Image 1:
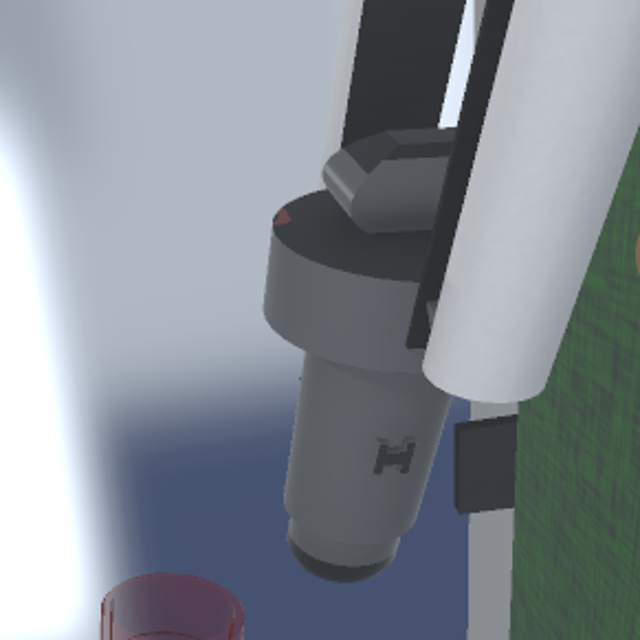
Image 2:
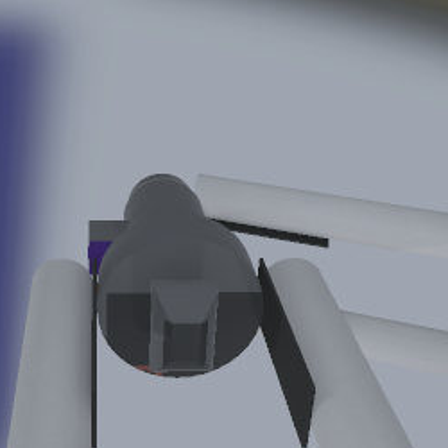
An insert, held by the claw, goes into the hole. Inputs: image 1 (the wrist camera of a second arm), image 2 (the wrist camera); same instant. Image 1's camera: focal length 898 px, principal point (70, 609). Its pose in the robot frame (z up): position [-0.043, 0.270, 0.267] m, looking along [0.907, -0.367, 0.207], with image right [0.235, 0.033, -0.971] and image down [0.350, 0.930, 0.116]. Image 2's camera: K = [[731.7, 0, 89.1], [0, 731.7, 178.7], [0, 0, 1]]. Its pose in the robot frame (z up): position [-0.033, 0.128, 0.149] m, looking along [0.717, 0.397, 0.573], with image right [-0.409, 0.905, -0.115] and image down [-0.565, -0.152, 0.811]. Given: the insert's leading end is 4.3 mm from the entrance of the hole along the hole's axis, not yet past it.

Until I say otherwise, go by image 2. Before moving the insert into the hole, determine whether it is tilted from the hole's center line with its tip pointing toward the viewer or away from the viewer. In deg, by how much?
1 degree toward
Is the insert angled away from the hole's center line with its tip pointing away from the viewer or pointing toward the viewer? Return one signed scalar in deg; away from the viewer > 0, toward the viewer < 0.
-1
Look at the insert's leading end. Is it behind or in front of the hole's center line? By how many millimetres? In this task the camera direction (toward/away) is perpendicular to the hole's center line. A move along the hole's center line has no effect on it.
25 mm in front
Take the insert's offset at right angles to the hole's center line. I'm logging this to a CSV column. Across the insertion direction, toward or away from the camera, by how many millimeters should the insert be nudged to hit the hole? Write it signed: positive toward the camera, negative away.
-25
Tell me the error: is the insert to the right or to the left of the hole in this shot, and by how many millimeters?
To the left, 10 millimeters
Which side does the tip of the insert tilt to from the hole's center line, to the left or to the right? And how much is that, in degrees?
10 degrees left
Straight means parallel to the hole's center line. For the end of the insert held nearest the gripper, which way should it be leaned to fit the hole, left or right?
left
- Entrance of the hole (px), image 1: (172, 607)
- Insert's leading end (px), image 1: (338, 553)
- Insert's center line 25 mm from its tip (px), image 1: (370, 406)
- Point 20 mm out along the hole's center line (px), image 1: (182, 481)
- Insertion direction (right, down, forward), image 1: [0.00, 0.84, 0.54]
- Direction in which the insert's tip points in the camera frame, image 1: [0.03, 0.73, 0.68]
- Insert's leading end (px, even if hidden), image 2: (160, 199)
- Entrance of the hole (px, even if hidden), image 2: (186, 285)
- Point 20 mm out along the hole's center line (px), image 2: (180, 327)
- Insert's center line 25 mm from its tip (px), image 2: (169, 249)
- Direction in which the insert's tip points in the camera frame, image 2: [0.01, -0.41, 0.91]
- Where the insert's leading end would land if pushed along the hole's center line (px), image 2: (161, 192)
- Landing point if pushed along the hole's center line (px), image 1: (334, 578)
